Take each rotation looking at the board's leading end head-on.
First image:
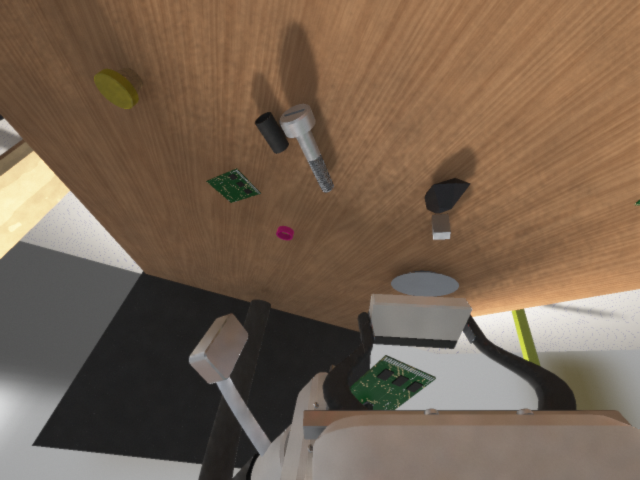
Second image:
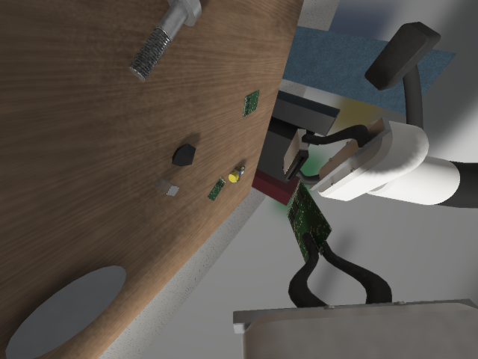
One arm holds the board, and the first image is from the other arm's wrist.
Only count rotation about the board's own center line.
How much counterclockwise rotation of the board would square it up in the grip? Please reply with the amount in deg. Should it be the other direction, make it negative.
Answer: -9
